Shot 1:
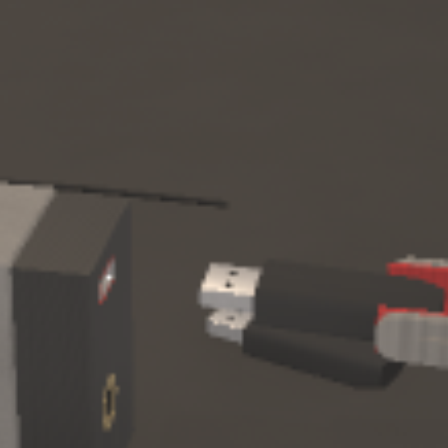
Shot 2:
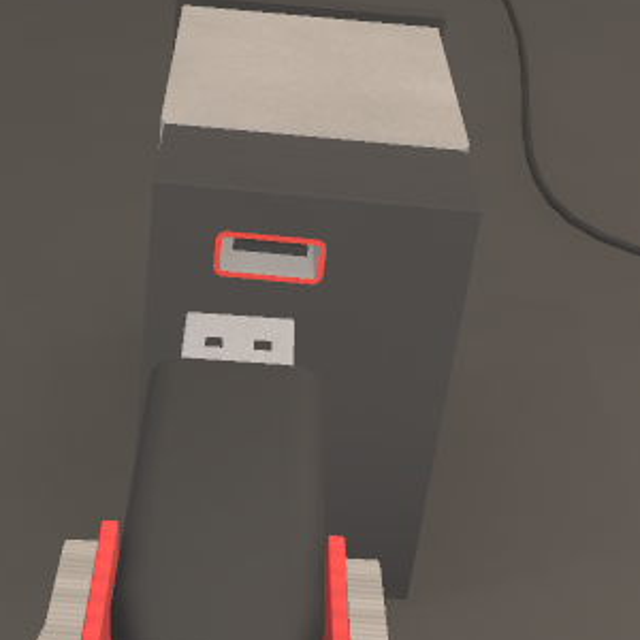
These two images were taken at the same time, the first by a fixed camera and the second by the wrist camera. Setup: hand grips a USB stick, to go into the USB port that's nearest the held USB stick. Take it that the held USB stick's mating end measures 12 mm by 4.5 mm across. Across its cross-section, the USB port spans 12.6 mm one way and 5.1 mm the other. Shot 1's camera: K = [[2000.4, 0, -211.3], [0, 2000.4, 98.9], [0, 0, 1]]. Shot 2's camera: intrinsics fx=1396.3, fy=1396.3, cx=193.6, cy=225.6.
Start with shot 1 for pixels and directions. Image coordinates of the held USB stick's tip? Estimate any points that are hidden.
(205, 284)

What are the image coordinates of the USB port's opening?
(106, 280)

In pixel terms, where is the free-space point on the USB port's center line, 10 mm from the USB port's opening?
(149, 284)

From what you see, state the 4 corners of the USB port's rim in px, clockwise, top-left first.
(112, 258), (113, 277), (100, 302), (100, 283)

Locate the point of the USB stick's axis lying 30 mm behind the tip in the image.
(342, 302)

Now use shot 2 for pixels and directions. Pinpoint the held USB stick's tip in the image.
(239, 331)

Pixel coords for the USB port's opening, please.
(269, 257)

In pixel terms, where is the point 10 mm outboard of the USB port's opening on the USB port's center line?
(268, 298)

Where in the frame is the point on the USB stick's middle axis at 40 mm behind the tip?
(219, 588)

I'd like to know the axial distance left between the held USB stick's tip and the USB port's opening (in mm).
23.3 mm

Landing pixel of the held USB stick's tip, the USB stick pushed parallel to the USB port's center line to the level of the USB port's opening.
(245, 231)

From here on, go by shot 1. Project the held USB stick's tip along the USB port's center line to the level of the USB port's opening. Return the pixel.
(102, 273)

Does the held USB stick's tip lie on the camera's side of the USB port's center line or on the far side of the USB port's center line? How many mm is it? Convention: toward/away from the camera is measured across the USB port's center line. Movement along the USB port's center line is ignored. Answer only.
camera's side, 4.7 mm

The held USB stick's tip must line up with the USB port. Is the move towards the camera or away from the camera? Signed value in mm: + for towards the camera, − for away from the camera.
-4.7

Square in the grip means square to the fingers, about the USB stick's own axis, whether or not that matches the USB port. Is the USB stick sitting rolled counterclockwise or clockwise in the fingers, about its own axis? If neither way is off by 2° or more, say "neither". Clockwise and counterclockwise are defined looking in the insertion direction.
neither

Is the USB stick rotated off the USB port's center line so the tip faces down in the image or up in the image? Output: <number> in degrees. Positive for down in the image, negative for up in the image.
-2

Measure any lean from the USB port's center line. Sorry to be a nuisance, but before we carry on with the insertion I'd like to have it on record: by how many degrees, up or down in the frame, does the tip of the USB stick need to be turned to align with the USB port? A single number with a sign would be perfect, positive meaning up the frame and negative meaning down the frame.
-2°
